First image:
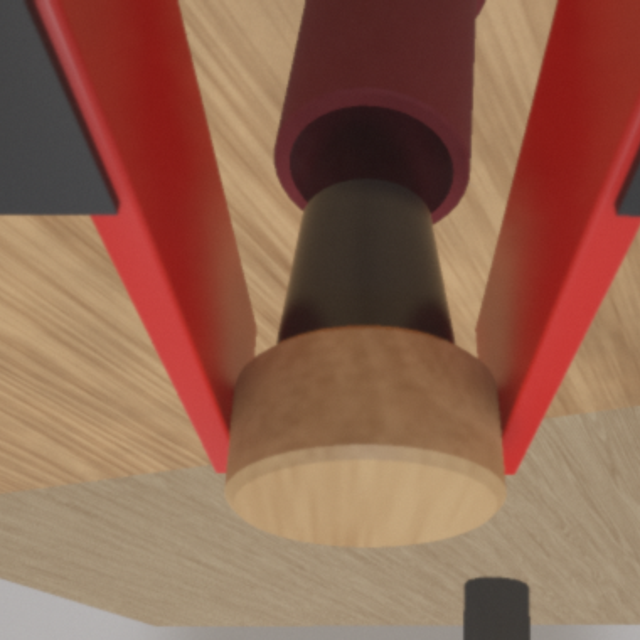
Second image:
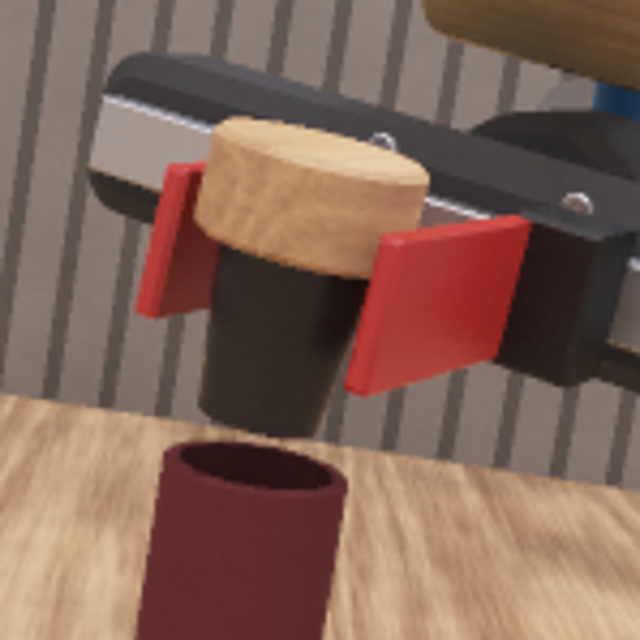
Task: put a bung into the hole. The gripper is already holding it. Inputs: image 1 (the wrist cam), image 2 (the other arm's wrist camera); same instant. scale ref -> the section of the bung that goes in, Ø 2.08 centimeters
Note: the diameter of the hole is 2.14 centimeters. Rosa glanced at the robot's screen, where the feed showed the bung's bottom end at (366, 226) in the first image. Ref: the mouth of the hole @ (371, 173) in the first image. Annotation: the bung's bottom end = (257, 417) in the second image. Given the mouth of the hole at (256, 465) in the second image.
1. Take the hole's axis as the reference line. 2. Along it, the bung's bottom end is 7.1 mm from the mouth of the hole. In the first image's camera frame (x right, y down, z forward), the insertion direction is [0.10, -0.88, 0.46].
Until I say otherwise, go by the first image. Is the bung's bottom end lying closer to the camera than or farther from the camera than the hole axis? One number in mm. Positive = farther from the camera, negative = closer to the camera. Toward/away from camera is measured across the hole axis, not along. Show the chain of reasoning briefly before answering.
The first image: tip at (366, 226), hole at (371, 173)
The second image: tip at (257, 417), hole at (256, 465)
Let g be the gap along the axis, d the offset away from the first image's camera, and s the offset to the right in the first image
s ≈ 0.2 mm
In the first image it looks 6.5 mm out along the axis: 0.71 g + 0.71 d = 6.5
In the second image it looks 6.4 mm out along the axis: 0.97 g - 0.22 d - 0.13 s = 6.4
Solving: g = 7.1 mm, d = 2.1 mm
Final answer: 2.1
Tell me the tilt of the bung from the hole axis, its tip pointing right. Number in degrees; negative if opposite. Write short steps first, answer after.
Tip at (366, 226)
30 mm back along its center line: (365, 440)
If it were straight, that would be at (340, 438)
The difference has a component of 24.7 px right
At about 9.18 px/mm, that's 24.7 / 9.18 = 2.7 mm
Its rear end leans asin(2.7 / 30) = 5° that way, so its tip points left
Final answer: -5
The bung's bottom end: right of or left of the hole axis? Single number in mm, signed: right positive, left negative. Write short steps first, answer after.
Tip at (366, 226), hole at (371, 173)
Gap along the axis ≈ 7.1 mm
Pushed straight in, it lands at (371, 185)
Its miss has a component of 1.8 px right
Scale that way ≈ 7.62 px/mm
Offset = 1.8 / 7.62 = 0.2 mm
Final answer: 0.2
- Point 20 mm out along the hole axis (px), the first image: (355, 299)
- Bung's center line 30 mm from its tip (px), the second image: (309, 203)
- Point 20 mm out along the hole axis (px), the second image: (279, 322)
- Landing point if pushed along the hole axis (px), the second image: (249, 468)
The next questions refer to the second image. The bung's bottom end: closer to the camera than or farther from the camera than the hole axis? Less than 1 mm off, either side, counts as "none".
Closer
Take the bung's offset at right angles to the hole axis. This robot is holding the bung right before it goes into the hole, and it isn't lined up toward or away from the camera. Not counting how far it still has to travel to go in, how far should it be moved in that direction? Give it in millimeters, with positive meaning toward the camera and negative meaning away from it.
-1.9 mm
